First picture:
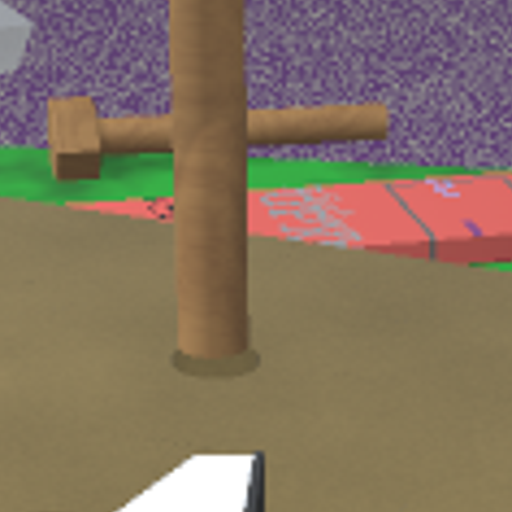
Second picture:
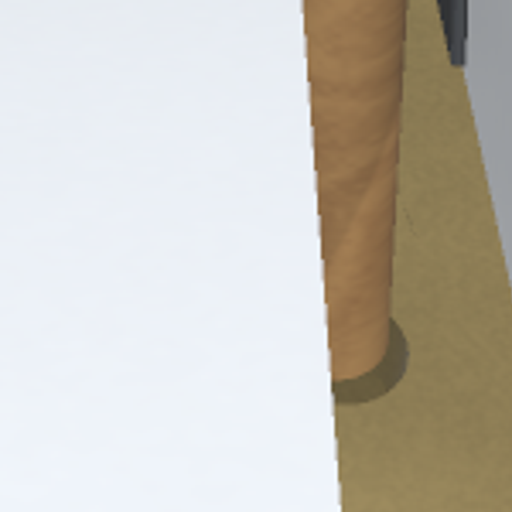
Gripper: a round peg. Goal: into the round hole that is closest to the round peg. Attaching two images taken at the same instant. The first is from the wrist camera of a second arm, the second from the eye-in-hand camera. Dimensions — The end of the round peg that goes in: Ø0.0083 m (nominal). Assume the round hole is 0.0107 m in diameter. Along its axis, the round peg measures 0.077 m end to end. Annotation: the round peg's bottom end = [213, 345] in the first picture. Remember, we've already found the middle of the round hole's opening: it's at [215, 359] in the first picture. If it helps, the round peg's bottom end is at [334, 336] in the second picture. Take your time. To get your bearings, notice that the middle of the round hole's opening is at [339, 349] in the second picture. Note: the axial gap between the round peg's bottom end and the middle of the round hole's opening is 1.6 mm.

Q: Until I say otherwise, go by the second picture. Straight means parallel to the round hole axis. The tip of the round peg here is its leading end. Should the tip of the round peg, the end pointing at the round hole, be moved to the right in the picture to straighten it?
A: No
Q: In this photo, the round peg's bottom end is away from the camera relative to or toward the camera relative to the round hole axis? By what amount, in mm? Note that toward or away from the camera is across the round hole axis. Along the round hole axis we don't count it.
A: 0 mm
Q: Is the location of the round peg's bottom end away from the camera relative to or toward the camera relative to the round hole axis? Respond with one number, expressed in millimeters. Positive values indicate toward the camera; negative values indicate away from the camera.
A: 0
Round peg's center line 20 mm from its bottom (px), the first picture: [210, 176]
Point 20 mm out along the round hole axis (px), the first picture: [214, 195]
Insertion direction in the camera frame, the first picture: [-0.02, 0.86, 0.51]
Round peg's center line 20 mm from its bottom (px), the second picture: [340, 146]
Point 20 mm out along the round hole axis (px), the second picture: [361, 161]
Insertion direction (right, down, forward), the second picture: [-0.05, 0.82, 0.57]
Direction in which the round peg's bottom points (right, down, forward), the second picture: [0.00, 0.82, 0.58]
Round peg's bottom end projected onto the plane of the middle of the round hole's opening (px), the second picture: [332, 351]
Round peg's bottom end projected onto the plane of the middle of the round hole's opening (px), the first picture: [213, 357]
